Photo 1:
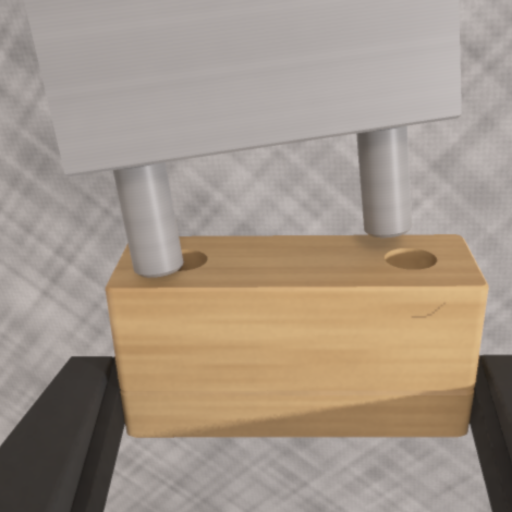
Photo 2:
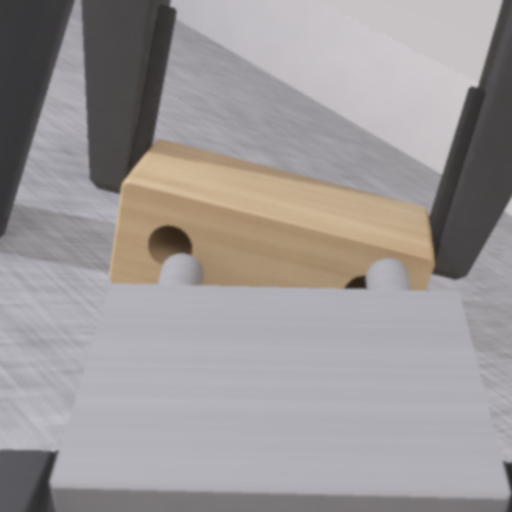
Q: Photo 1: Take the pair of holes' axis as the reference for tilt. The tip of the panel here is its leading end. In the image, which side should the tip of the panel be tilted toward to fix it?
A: Left
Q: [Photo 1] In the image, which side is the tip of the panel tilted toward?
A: Right
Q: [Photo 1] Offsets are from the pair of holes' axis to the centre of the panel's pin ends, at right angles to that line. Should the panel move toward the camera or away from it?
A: away
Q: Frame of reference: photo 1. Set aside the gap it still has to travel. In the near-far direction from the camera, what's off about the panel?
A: It's too near the camera.
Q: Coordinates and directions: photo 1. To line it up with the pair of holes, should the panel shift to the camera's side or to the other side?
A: the other side
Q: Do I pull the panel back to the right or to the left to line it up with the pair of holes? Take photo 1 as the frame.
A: right
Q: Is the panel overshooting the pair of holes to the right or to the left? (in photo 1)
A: left
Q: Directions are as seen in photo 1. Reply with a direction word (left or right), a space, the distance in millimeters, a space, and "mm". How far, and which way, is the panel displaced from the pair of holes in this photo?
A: left 3 mm
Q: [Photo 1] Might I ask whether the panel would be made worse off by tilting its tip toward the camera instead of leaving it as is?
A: Yes
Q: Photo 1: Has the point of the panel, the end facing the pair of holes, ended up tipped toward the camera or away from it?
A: Toward the camera
